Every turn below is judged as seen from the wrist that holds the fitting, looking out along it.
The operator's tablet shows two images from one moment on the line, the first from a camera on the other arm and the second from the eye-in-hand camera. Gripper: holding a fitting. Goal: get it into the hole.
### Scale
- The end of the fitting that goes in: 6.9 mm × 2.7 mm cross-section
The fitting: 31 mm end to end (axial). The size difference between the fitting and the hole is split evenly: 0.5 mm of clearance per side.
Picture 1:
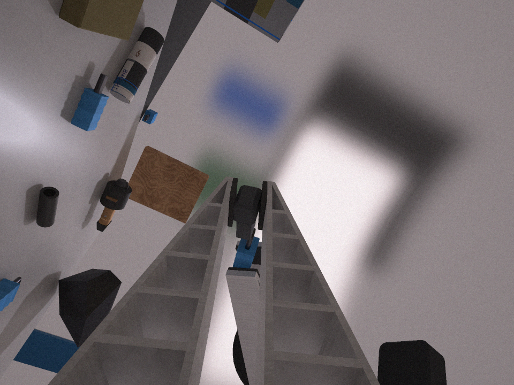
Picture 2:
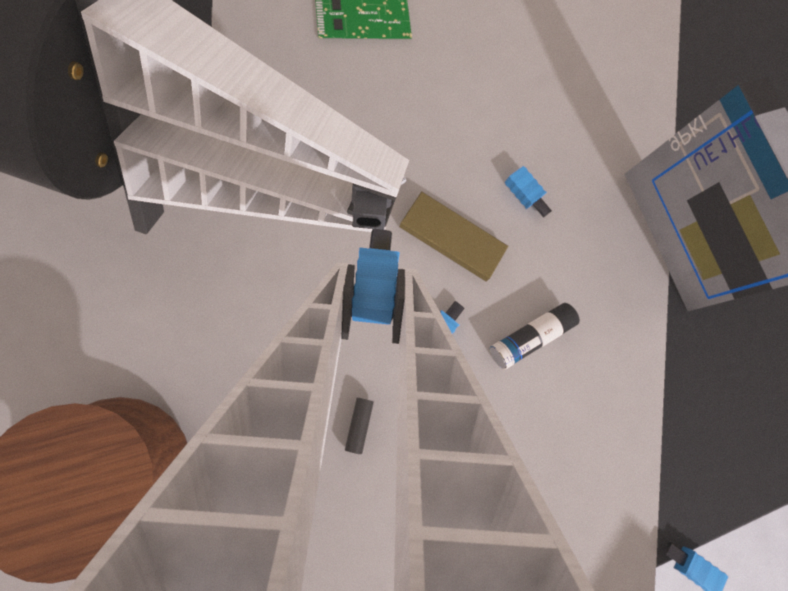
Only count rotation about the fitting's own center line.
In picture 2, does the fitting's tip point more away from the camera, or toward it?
Away
